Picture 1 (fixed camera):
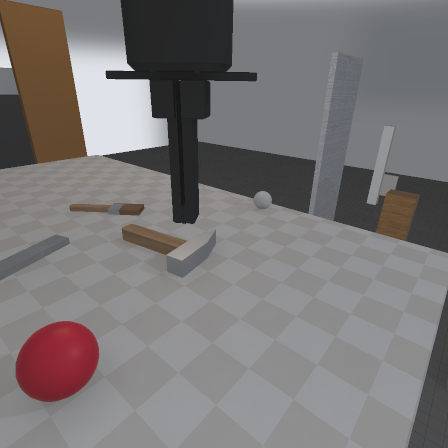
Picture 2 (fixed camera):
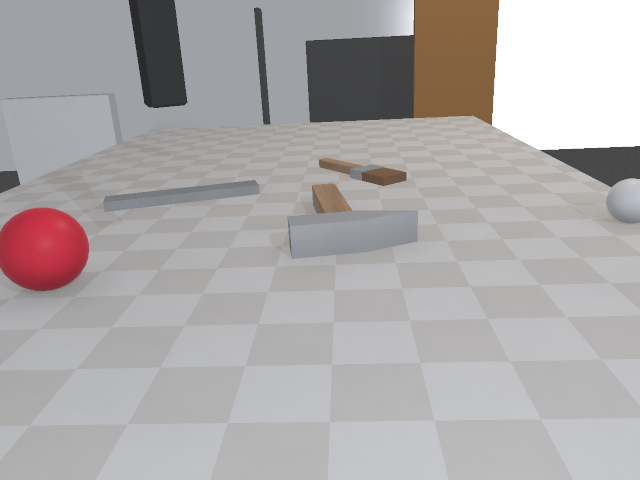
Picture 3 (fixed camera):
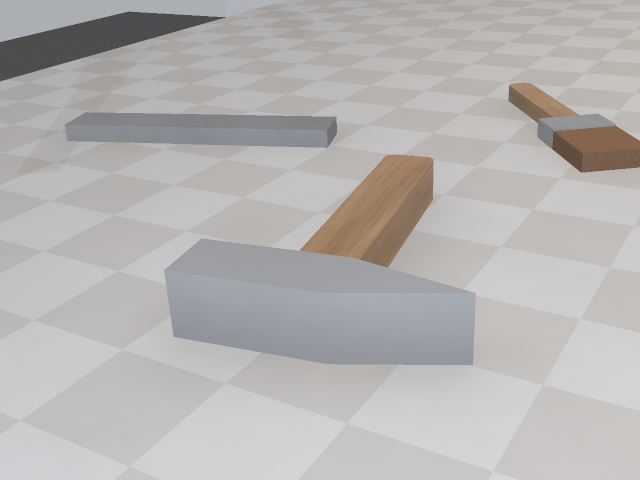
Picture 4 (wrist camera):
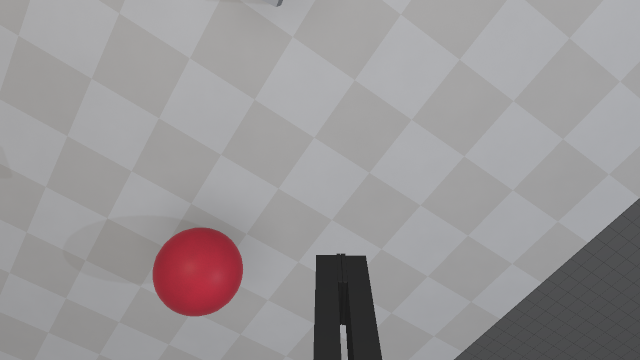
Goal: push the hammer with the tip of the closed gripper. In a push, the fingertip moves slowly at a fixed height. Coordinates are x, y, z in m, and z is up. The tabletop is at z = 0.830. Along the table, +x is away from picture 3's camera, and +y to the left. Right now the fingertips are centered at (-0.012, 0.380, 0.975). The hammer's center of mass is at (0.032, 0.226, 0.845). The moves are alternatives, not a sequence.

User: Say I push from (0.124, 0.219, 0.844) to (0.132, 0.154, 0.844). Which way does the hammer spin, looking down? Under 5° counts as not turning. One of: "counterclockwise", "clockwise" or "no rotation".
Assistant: clockwise

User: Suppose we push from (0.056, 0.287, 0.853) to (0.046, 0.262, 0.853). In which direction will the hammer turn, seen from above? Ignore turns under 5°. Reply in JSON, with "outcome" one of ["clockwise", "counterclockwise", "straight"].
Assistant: {"outcome": "straight"}

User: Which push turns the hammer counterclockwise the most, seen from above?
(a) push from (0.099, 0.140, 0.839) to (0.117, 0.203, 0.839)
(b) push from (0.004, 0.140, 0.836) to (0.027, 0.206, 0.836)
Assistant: (a)

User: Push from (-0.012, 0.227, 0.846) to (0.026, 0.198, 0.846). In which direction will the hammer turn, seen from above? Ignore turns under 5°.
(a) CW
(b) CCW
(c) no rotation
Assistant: b

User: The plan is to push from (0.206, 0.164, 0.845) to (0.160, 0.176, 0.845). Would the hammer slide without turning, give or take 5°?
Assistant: Yes

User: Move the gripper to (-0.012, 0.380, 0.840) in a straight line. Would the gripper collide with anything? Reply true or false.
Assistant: false
